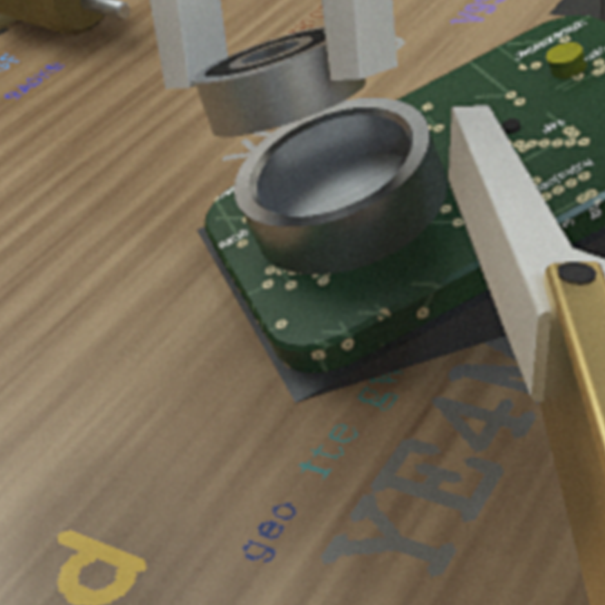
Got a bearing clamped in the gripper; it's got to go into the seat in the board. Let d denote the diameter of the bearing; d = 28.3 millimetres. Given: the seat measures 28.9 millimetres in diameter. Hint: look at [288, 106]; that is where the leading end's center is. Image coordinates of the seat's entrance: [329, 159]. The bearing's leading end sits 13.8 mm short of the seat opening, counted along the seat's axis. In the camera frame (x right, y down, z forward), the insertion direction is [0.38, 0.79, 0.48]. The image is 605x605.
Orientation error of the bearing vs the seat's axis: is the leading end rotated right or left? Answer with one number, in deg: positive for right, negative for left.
-4

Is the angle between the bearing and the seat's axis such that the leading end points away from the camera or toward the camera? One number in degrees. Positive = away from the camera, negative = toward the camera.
-18
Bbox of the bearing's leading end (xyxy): [212, 76, 366, 137]
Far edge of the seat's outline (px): [313, 121]
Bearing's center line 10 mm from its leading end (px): [270, 52]
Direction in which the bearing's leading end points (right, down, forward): [0.33, 0.93, 0.18]
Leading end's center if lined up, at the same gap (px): [303, 97]
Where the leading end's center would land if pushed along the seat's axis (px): [315, 167]
